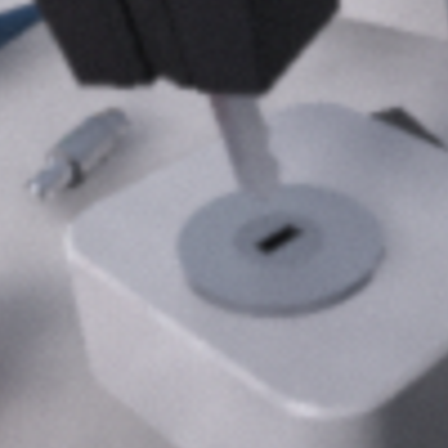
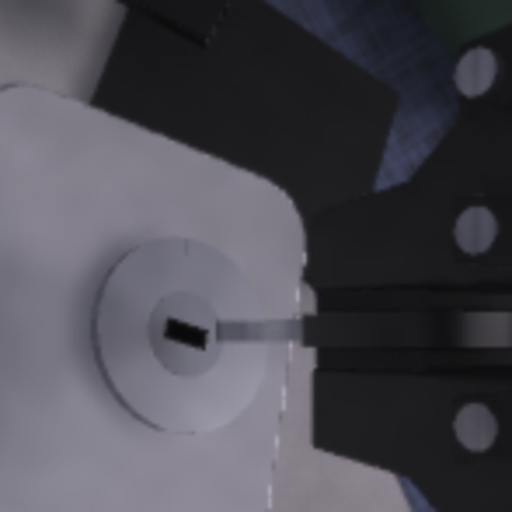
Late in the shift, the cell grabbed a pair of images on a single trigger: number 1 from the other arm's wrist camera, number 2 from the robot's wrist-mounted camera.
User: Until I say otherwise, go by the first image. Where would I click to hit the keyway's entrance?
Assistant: (278, 239)

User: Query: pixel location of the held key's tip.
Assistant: (267, 194)

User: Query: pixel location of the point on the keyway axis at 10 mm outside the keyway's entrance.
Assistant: (275, 179)

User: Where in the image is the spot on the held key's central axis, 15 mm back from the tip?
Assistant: (237, 102)

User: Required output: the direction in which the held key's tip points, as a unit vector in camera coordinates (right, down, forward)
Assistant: [0.21, 0.77, 0.61]

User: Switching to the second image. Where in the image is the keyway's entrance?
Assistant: (186, 334)

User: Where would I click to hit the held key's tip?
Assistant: (221, 331)

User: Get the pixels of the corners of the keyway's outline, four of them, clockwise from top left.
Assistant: (167, 316), (208, 330), (205, 351), (163, 337)

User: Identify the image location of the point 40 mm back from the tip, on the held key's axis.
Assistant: (469, 329)

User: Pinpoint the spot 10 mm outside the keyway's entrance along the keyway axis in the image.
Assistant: (224, 322)

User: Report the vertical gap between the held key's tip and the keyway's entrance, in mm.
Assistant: 7.8 mm

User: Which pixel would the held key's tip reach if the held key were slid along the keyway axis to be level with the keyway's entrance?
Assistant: (191, 339)

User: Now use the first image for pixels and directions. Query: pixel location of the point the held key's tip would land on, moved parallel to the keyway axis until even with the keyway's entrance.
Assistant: (270, 241)

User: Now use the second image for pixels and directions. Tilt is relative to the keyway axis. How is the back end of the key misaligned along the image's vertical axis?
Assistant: Tilted down

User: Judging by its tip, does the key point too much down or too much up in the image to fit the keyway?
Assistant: up

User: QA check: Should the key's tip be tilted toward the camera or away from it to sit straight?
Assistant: The tip should be tilted 5.9° away from the camera.

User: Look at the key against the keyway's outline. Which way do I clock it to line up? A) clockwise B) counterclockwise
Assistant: A

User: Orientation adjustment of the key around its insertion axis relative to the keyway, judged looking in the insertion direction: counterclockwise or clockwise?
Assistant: clockwise
